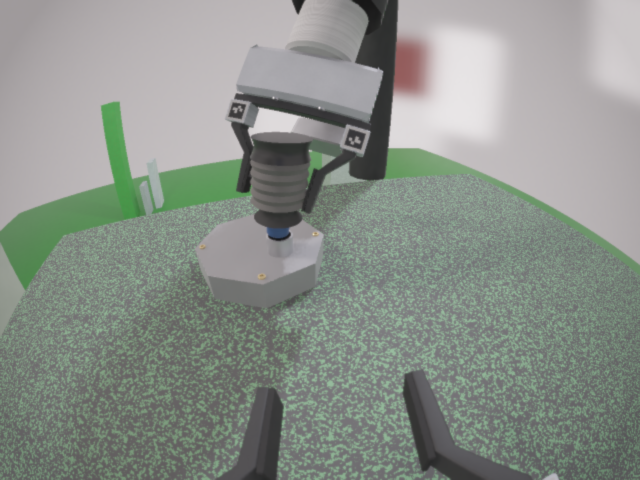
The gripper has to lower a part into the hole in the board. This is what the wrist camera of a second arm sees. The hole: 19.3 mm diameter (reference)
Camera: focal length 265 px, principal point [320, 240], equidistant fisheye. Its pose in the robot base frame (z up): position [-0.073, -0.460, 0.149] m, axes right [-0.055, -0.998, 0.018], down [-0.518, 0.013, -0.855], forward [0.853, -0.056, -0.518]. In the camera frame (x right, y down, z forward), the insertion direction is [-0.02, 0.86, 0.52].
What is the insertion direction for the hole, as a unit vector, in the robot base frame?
[0.00, 0.00, -1.00]
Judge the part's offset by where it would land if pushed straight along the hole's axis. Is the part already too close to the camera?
Yes
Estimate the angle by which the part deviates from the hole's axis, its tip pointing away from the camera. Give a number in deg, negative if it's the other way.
1.7
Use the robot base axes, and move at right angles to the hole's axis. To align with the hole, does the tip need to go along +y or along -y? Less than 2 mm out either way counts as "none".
none
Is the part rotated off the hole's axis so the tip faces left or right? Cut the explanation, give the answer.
Left
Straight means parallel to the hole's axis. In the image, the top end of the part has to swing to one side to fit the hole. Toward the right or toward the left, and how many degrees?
Toward the left, 4.8°
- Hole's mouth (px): [279, 234]
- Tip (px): [277, 232]
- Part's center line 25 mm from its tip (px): [278, 203]
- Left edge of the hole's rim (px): [267, 235]
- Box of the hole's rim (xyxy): [267, 229, 291, 240]
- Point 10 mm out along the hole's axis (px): [278, 223]
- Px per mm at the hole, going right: 1.2
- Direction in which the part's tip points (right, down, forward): [-0.10, 0.84, 0.53]
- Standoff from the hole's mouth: 4.6 mm
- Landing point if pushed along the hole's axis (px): [278, 237]
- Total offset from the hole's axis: 3.8 mm
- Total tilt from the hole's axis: 5.1 deg
